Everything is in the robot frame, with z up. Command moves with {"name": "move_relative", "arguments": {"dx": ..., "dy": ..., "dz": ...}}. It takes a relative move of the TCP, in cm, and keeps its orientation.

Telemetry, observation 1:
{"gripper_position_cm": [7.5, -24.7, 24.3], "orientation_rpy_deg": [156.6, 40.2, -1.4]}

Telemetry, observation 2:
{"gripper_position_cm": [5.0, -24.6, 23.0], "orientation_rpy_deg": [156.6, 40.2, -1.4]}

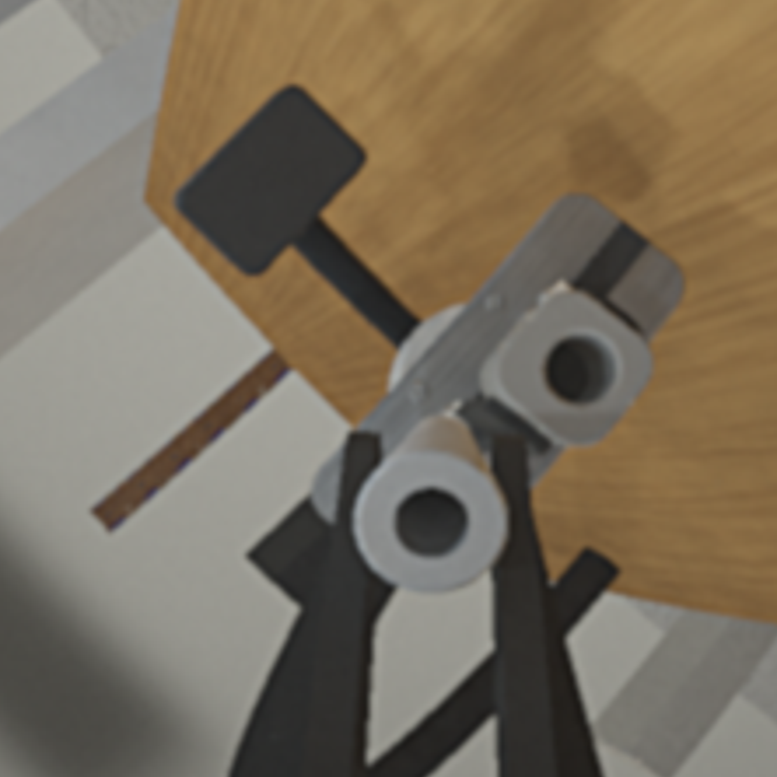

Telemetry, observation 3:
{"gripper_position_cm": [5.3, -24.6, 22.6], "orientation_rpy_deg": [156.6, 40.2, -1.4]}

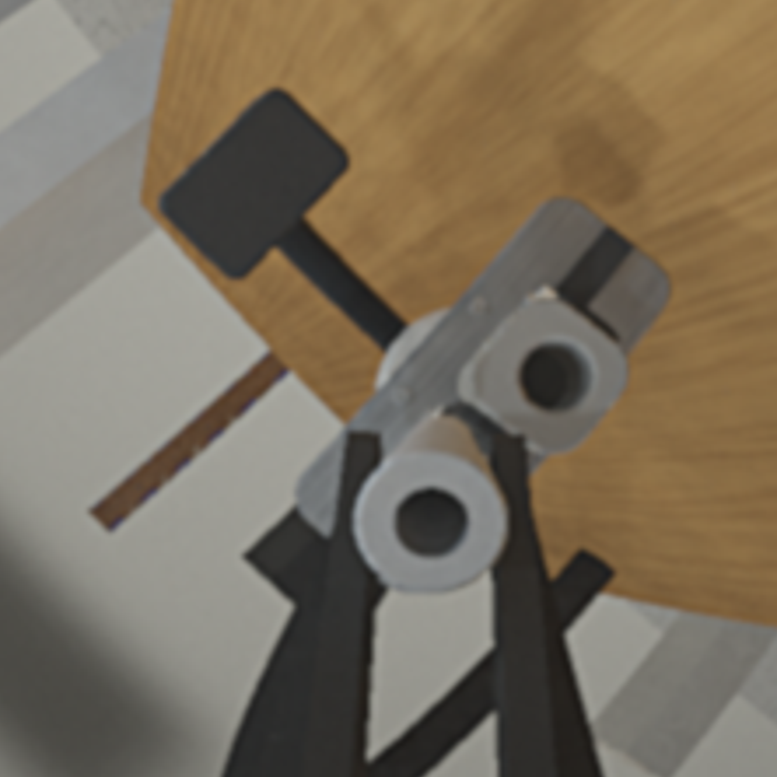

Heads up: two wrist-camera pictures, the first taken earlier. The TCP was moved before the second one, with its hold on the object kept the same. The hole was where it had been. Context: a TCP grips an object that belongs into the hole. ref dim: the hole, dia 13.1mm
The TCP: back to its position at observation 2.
{"name": "move_relative", "arguments": {"dx": -0.3, "dy": 0.0, "dz": 0.4}}
